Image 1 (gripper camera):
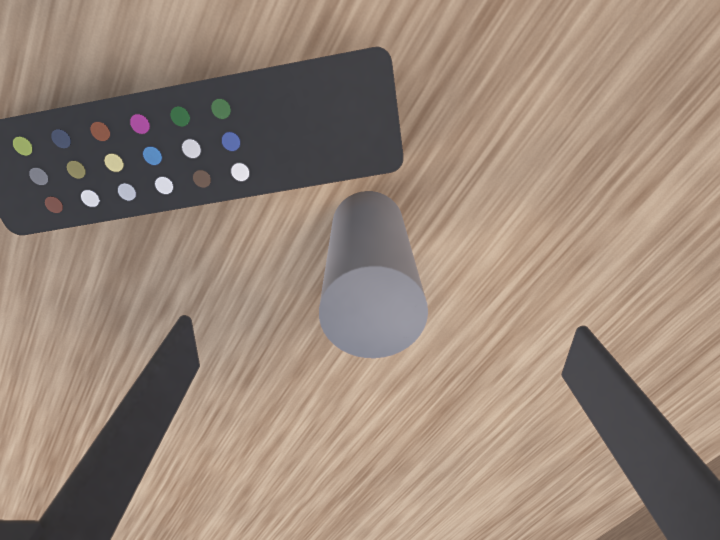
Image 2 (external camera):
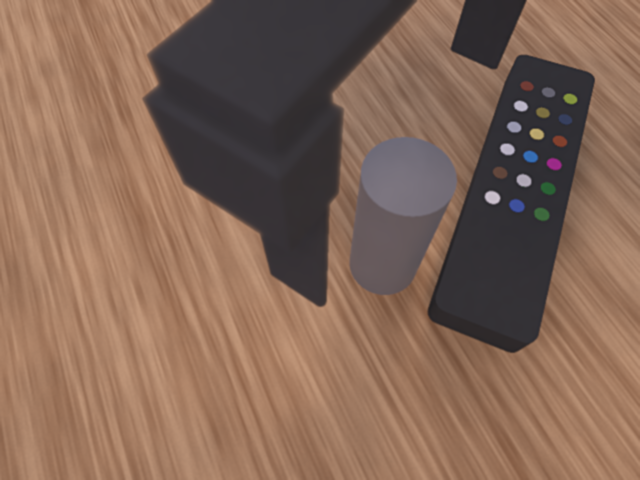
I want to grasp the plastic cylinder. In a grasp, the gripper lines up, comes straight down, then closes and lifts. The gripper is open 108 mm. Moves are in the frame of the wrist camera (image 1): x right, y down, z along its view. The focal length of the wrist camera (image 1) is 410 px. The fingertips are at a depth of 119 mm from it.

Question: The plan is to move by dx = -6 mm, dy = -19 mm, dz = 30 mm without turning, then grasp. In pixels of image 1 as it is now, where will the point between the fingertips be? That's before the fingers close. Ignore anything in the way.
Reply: (362, 280)

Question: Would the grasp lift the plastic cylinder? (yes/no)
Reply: yes
